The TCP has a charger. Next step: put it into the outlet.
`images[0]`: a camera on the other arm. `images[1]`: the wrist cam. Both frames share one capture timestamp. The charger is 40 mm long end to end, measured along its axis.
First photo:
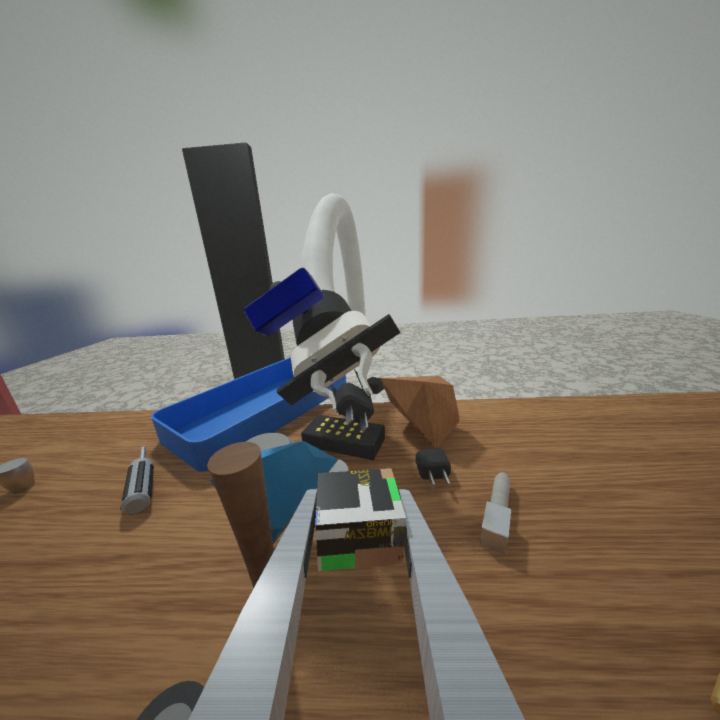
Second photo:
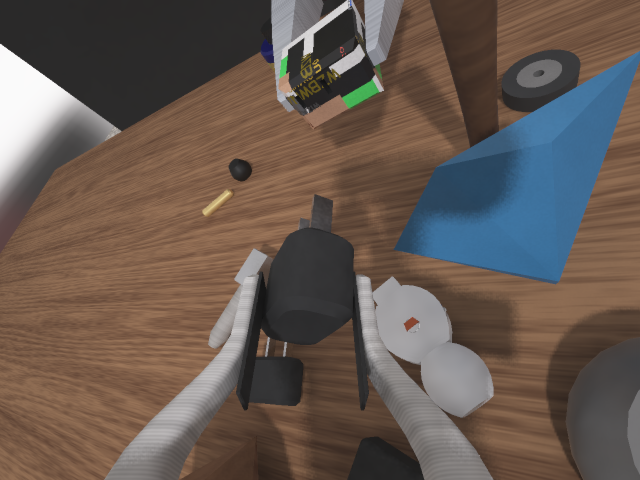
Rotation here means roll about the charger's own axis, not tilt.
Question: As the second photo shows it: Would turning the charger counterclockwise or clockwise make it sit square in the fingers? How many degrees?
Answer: 23 degrees counterclockwise
